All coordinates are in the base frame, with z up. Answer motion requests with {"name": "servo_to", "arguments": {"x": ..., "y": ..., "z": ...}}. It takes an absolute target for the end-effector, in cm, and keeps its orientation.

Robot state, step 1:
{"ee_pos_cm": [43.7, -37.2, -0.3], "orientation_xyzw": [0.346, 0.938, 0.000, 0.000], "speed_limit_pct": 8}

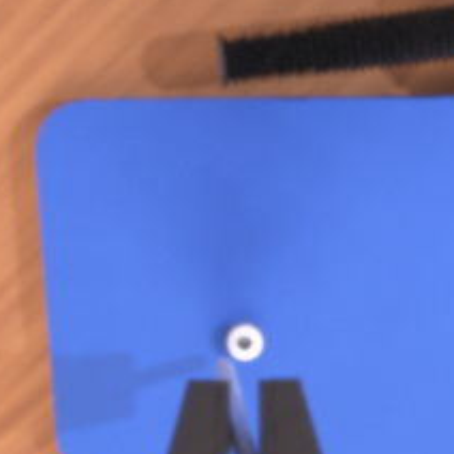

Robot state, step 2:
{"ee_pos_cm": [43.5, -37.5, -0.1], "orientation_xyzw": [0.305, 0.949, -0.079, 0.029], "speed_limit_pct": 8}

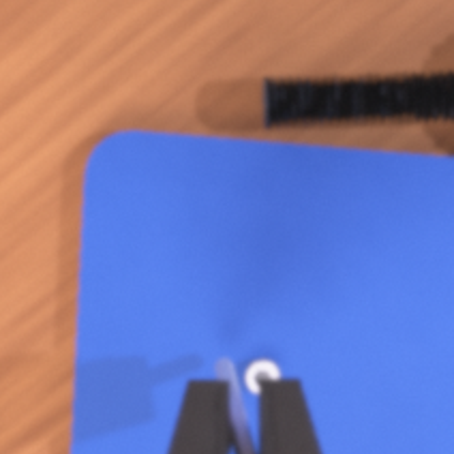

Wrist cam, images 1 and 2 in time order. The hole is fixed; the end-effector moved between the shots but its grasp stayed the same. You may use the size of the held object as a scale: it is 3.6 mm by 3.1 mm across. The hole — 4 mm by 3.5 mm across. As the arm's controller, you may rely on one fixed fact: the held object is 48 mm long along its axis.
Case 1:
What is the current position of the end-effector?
[43.5, -37.5, -0.1]
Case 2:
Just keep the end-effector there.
{"name": "servo_to", "arguments": {"x": 43.5, "y": -37.5, "z": -0.1}}
